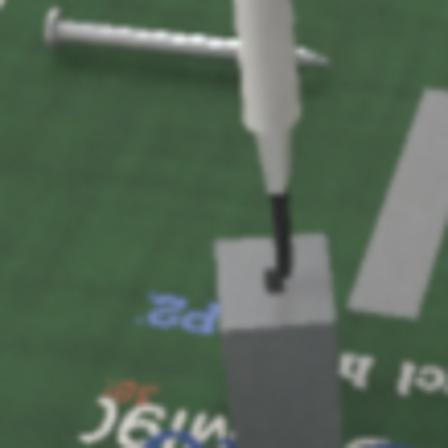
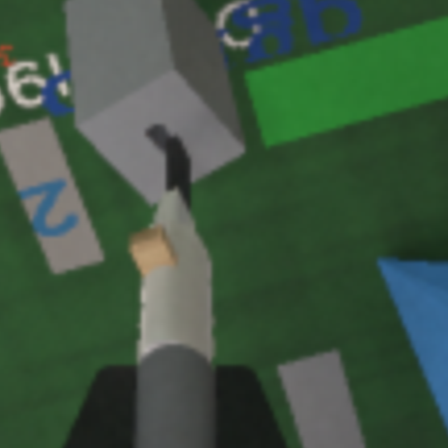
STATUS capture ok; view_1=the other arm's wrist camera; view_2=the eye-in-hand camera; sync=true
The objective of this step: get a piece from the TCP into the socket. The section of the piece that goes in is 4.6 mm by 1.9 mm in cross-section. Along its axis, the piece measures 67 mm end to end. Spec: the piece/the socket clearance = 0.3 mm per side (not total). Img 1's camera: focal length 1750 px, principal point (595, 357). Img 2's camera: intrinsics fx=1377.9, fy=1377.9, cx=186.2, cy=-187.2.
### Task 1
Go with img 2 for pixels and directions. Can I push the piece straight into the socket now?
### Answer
Not yet. Tilt the piece's tail end 6° right and 12° away from the camera, pivoting on its tip. Twist it 10° counterclockwise, as seen from its tail end. Shift the piece 1.8 mm left. Then push it straight in.
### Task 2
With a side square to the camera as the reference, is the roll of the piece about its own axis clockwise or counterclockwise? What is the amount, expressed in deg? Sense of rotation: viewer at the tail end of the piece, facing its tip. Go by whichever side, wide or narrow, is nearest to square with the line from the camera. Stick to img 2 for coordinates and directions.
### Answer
Can't tell exactly from this view: probably between 3° counterclockwise and 40° counterclockwise. A closer look or another angle would help.
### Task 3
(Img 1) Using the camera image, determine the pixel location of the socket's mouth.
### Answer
(274, 280)
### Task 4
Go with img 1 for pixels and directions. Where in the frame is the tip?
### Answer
(285, 270)
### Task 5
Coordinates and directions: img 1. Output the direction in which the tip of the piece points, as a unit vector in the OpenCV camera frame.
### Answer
[-0.02, 0.85, 0.53]
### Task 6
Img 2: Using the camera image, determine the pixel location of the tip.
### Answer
(178, 150)
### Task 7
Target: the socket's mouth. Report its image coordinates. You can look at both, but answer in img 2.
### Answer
(162, 139)
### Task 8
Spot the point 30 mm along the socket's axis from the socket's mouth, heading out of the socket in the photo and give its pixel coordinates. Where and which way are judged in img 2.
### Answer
(194, 328)
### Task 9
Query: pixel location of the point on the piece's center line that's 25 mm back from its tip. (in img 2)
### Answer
(177, 274)
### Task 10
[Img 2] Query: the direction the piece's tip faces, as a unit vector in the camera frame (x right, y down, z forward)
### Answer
[0.00, -0.31, 0.95]
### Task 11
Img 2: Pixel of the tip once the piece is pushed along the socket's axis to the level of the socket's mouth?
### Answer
(176, 137)
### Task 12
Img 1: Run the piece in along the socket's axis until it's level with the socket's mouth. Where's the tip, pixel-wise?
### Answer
(286, 283)
